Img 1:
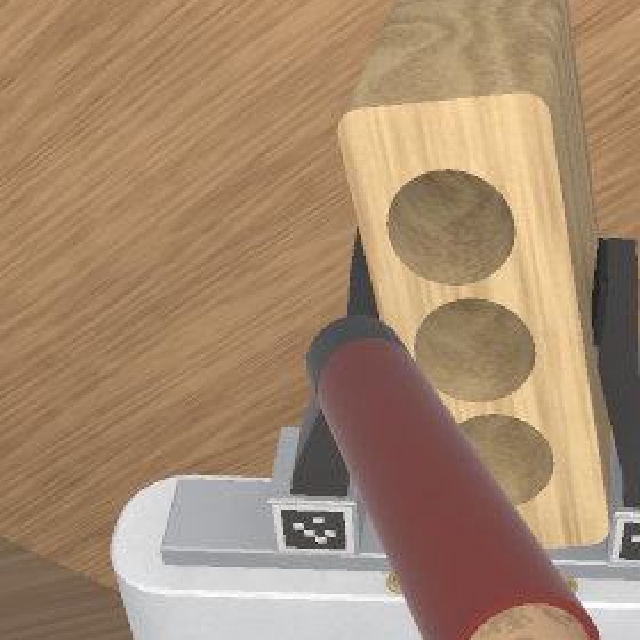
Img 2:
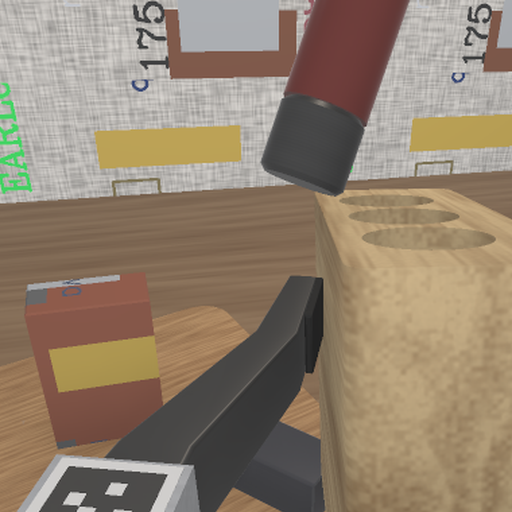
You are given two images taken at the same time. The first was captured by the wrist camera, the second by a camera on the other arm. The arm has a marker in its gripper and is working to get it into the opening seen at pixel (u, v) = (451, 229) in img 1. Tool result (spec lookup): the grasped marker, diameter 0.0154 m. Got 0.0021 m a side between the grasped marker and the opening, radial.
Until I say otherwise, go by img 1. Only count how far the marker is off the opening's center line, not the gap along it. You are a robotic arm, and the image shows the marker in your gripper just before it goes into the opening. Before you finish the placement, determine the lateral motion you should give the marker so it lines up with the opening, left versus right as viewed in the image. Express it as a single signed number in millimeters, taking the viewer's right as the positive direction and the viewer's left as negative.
+8.6 mm
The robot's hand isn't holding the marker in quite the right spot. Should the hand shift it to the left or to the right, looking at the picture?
It should shift it to the right.
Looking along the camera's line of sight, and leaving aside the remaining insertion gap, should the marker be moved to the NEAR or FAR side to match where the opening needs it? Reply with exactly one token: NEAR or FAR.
NEAR
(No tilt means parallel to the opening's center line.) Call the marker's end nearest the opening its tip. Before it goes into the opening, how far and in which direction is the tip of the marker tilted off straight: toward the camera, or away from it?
18° away from the camera
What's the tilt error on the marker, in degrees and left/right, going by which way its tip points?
15° left
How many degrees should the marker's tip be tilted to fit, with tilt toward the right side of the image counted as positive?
15°
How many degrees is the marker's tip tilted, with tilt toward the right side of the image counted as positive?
-15°
